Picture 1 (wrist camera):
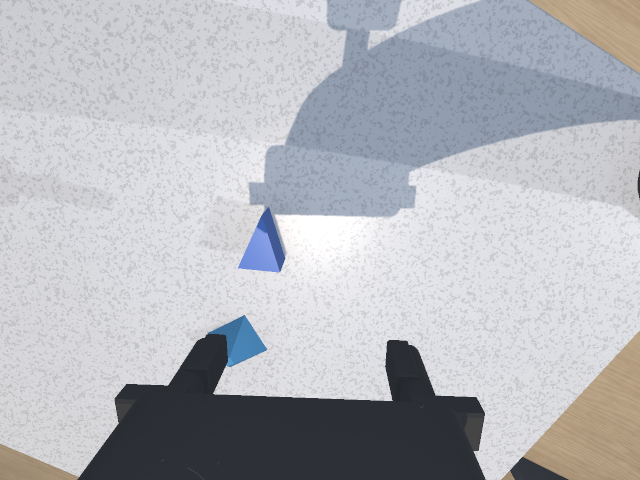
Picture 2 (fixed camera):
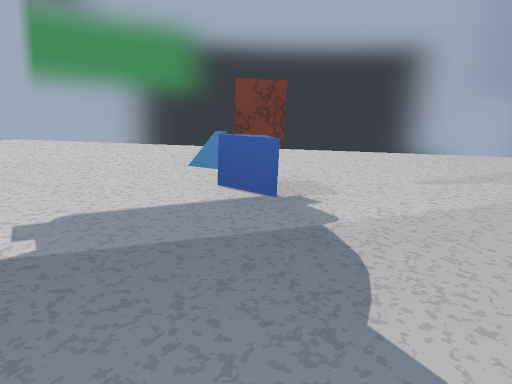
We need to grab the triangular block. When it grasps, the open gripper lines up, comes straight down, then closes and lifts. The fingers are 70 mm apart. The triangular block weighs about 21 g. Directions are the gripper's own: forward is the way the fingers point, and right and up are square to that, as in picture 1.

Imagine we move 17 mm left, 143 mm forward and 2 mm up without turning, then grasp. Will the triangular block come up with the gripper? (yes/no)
no

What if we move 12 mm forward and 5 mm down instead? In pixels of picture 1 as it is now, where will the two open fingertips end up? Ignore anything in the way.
(235, 342) and (381, 347)

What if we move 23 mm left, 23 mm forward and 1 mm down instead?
(195, 322) and (333, 327)

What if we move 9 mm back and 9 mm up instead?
(220, 342) and (390, 348)

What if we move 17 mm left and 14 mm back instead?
(177, 366) and (348, 372)
